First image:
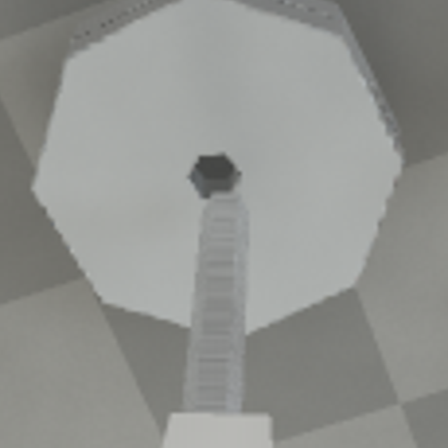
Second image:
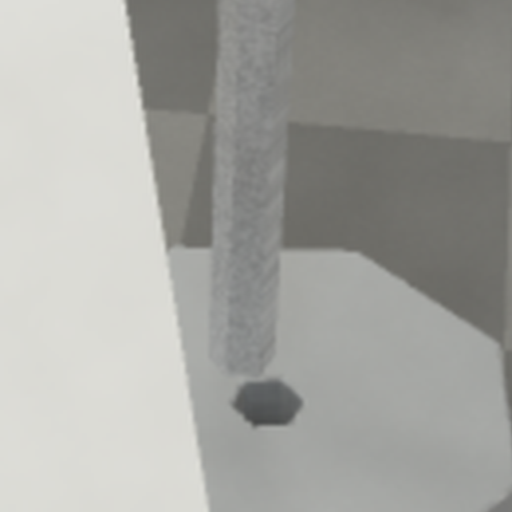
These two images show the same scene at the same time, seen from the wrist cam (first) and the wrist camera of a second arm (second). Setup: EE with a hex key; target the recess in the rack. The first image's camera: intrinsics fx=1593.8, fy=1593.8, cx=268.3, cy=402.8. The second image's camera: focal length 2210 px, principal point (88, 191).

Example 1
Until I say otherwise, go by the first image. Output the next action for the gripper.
Turn the hex key 6 deg counterclockwise, as seen from its rear end. Shift the hex key 1.9 mm left and 2.0 mm towards the camera. Then slide it straight in.
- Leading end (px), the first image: (226, 210)
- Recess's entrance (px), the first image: (214, 177)
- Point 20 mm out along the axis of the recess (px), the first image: (208, 240)
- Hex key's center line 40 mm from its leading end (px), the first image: (215, 359)
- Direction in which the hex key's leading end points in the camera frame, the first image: [0.01, -0.51, 0.86]
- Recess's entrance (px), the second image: (268, 400)
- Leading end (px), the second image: (241, 359)
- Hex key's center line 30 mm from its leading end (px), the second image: (252, 104)
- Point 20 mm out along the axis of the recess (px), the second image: (276, 241)
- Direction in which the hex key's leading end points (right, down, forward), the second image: [0.01, 0.78, 0.63]
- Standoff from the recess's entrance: 5.8 mm
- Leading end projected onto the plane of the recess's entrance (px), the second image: (239, 403)
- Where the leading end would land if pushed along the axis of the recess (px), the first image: (227, 192)
